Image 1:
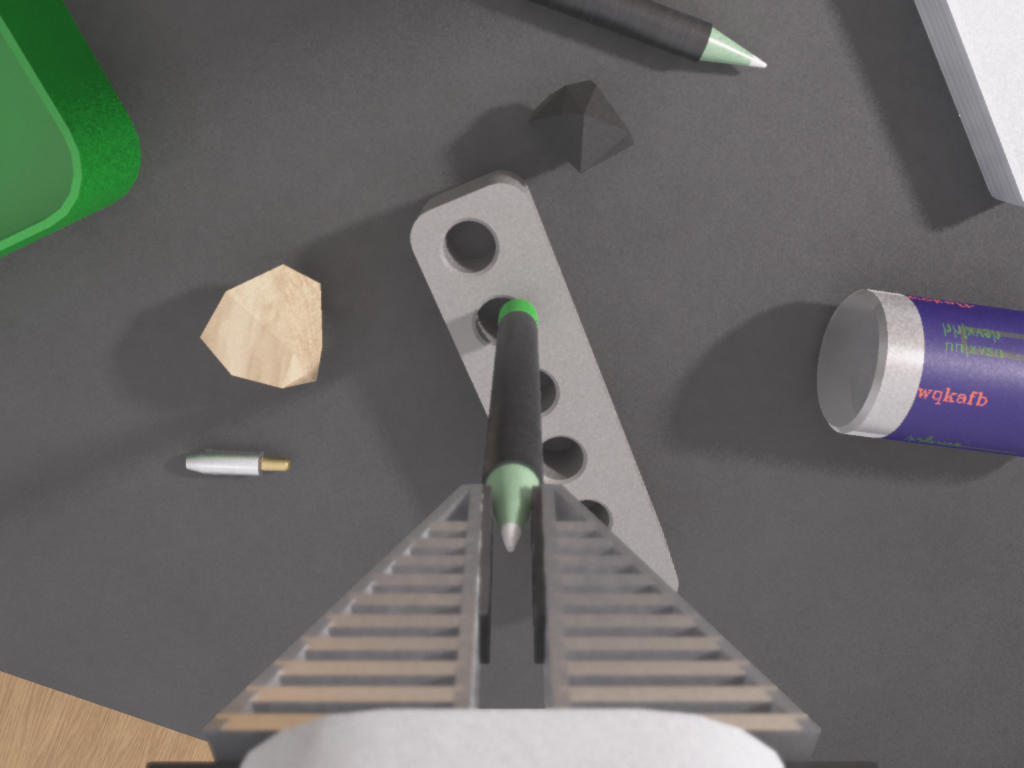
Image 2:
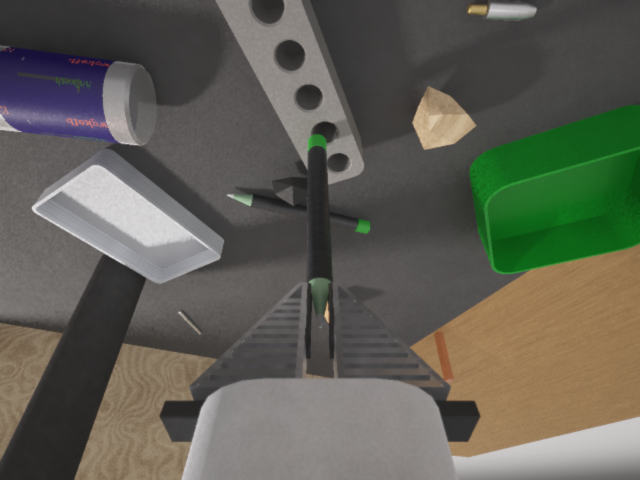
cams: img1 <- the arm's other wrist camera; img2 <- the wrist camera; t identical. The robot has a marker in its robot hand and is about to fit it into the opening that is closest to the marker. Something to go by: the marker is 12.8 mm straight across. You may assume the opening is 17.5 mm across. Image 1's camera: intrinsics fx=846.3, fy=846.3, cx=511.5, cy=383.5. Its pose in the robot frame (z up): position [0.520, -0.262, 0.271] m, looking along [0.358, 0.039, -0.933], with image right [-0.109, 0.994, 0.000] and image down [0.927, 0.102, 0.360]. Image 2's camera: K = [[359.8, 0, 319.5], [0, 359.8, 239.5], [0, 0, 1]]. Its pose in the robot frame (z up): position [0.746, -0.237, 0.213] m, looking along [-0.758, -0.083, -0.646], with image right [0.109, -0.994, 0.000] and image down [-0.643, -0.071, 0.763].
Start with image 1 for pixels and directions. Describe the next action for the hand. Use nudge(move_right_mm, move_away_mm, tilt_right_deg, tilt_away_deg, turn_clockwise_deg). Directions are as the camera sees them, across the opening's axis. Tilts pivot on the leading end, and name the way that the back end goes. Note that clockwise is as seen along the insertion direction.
nudge(-5.7, 3.6, 1, -1, 0)
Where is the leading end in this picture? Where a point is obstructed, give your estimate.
[518, 316]
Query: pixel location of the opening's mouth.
[501, 323]
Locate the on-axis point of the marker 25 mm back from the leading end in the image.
[517, 340]
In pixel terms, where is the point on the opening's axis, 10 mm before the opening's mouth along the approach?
[500, 332]
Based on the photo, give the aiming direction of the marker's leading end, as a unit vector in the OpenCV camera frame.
[0.02, -0.37, 0.93]
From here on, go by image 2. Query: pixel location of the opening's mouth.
[325, 133]
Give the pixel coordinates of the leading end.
[317, 141]
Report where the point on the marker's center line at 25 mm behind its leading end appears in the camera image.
[317, 163]
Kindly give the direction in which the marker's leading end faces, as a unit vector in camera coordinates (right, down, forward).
[-0.02, -0.76, 0.65]
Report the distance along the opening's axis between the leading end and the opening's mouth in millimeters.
4 mm
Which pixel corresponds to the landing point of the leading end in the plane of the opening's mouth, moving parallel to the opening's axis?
[317, 138]
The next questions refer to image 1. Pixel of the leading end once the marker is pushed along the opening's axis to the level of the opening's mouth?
[518, 313]
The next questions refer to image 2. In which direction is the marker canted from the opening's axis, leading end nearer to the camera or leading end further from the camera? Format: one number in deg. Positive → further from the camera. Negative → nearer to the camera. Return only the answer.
1
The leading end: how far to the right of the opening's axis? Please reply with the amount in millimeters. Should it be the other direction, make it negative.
-6
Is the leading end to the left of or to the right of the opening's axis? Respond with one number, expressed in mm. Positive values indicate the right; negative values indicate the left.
-6
